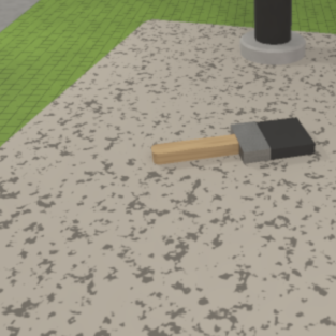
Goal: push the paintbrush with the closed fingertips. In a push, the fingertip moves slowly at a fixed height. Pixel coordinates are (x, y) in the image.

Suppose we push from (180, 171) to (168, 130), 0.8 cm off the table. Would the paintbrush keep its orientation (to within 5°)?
No
